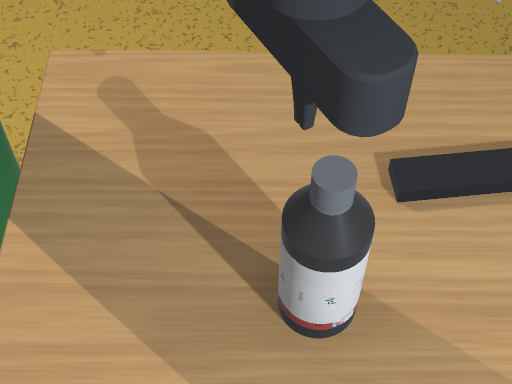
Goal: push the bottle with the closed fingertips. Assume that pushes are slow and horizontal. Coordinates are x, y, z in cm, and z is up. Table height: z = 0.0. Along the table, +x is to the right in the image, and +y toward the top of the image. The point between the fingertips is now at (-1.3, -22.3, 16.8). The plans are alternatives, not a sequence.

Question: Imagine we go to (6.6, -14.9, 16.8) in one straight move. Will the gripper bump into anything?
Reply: No

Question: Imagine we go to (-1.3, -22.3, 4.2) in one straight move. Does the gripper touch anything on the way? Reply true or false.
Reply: true

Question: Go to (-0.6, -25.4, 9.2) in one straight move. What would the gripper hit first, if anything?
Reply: The bottle

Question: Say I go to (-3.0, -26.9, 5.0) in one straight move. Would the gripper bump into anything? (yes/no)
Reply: yes
